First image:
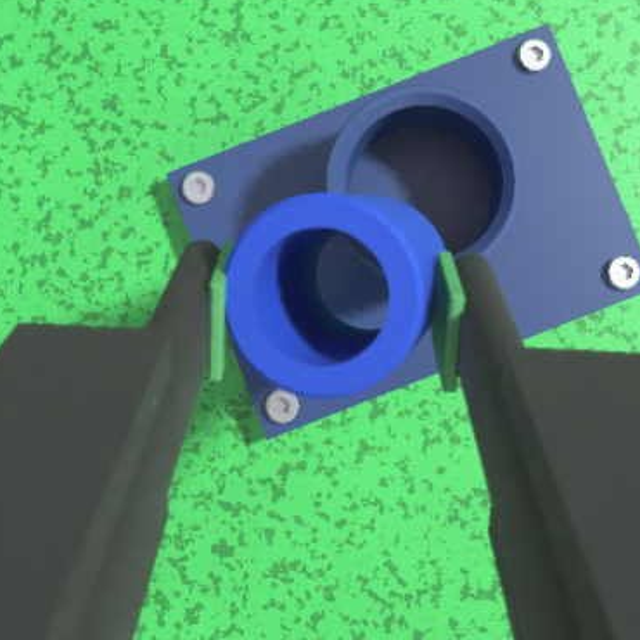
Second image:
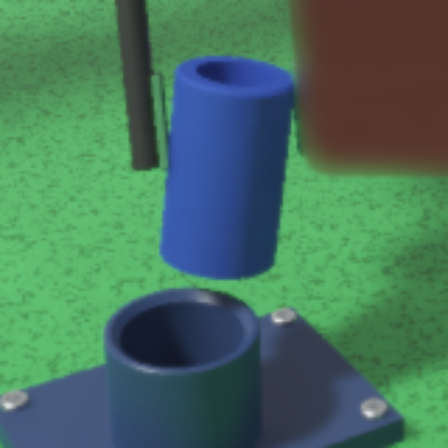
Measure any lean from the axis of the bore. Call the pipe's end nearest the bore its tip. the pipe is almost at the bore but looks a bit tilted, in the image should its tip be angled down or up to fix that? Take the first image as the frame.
its tip should be angled down.
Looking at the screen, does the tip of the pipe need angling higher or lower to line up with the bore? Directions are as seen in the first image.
Lower
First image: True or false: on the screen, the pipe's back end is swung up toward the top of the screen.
False
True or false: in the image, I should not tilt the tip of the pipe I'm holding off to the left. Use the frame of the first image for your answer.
False
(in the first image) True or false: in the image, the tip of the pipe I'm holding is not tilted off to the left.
True
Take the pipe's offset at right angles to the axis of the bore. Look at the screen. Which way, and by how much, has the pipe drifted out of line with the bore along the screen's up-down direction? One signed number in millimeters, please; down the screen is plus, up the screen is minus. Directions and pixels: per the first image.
+17.4 mm
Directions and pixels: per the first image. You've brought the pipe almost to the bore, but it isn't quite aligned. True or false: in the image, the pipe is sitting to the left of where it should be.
True
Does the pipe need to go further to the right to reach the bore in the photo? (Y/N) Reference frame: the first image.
Y
